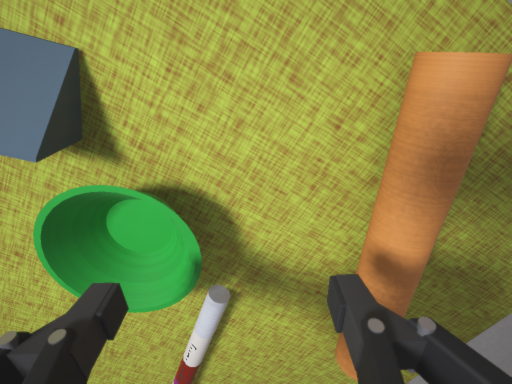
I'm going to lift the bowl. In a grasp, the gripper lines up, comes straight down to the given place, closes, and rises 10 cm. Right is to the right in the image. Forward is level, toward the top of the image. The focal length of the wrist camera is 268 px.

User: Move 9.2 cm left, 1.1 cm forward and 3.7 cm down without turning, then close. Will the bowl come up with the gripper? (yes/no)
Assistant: no

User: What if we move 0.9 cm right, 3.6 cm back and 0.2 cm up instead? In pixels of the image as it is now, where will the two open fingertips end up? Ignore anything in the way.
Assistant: (161, 355) and (338, 349)

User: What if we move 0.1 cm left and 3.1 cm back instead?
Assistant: (138, 345) and (316, 339)

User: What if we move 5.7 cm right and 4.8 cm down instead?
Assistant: (265, 225) and (409, 220)

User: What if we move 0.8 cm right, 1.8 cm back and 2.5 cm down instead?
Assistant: (170, 281) and (327, 275)

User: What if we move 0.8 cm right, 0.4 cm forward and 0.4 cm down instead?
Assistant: (147, 281) and (347, 274)

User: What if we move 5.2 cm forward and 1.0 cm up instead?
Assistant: (66, 187) and (360, 176)
